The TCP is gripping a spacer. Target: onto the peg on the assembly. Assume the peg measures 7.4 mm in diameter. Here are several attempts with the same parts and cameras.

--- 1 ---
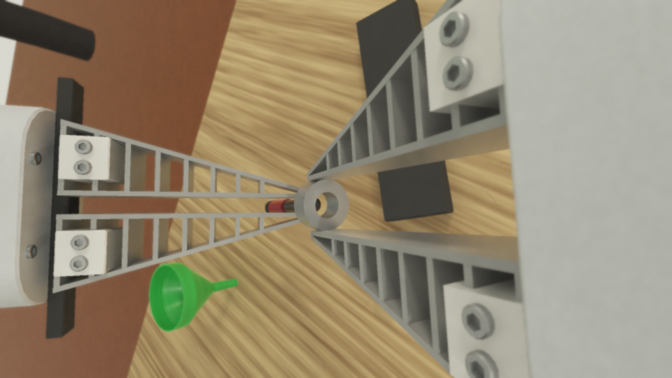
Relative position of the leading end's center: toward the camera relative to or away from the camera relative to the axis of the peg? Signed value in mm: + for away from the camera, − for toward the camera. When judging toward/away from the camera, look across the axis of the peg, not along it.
-4.7
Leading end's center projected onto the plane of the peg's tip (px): (306, 205)

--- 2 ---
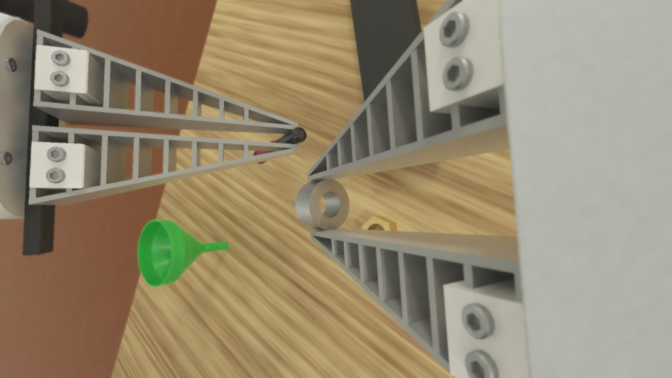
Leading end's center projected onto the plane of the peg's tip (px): (306, 205)
